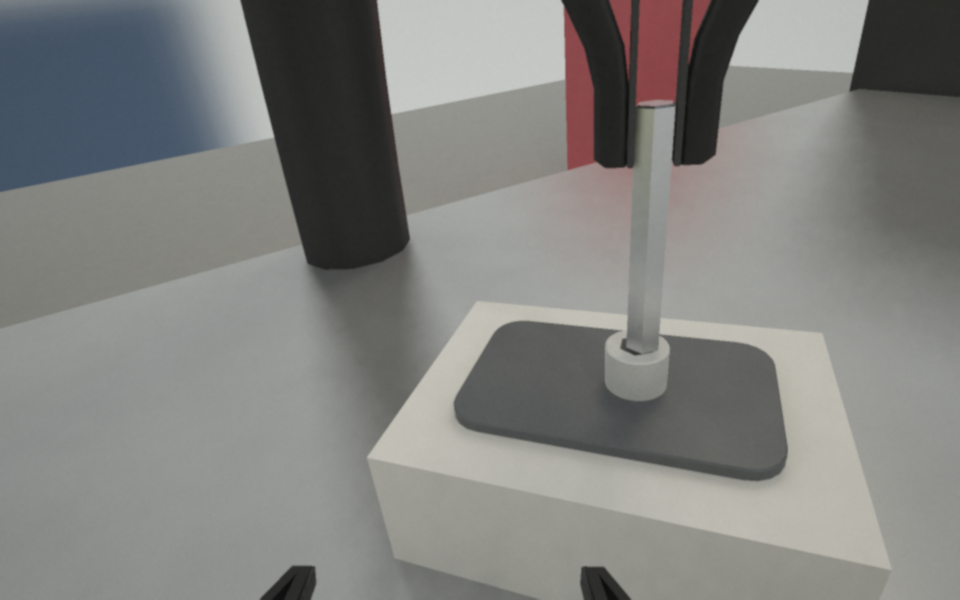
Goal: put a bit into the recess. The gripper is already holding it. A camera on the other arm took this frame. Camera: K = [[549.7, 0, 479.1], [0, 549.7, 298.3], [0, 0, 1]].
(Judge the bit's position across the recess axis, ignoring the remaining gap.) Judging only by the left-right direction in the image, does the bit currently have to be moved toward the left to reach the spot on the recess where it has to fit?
Yes

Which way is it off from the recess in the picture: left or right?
Right

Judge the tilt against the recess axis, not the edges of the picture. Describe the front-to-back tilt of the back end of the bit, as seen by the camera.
Leaning away from the camera
